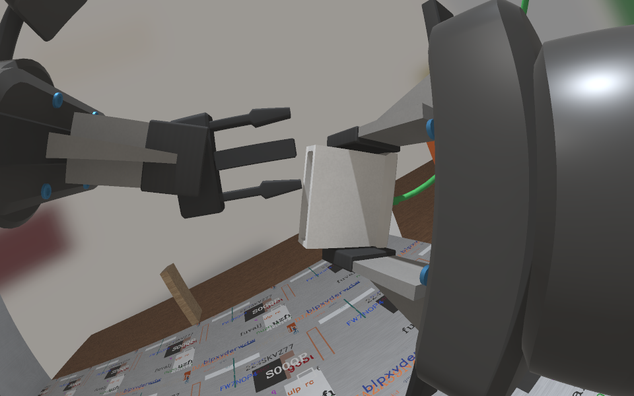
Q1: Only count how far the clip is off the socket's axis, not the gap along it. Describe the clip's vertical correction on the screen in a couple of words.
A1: Move it down

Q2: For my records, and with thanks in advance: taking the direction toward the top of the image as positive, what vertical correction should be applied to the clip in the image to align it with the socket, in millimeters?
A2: -16.9 mm

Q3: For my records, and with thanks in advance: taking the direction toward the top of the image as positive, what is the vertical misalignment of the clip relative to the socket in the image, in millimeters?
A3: +16.9 mm

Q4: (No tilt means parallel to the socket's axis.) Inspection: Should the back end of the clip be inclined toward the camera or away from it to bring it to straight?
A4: The back end should be inclined 14° toward the camera.

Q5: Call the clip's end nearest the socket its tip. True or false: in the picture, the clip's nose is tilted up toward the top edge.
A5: True

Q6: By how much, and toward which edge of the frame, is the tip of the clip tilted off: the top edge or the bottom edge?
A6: 14° toward the top edge
